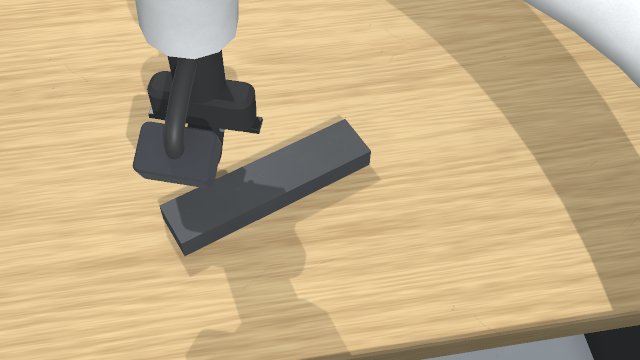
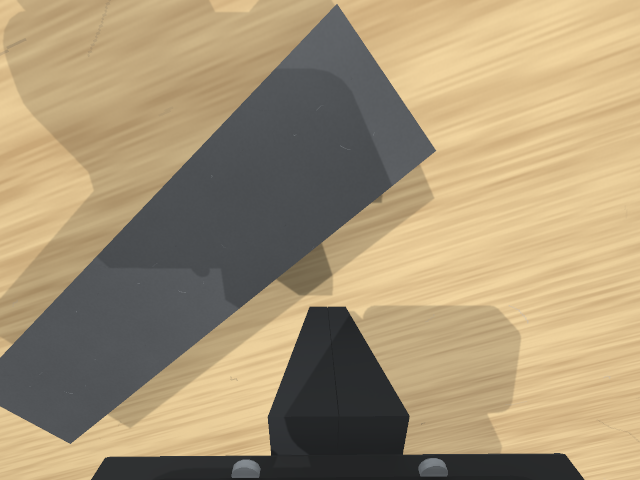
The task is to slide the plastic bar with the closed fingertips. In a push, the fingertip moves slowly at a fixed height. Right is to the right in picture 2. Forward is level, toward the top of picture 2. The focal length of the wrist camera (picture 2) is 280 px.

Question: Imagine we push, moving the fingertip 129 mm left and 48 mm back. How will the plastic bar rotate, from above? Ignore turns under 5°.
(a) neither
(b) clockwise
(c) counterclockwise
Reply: b

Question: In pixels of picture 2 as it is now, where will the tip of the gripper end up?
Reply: (42, 404)

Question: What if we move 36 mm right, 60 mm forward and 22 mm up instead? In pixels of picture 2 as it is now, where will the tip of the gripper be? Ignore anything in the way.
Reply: (478, 166)

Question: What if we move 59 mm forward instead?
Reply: (329, 161)

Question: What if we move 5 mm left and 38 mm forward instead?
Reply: (314, 223)

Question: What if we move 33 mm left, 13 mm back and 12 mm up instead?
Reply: (238, 363)
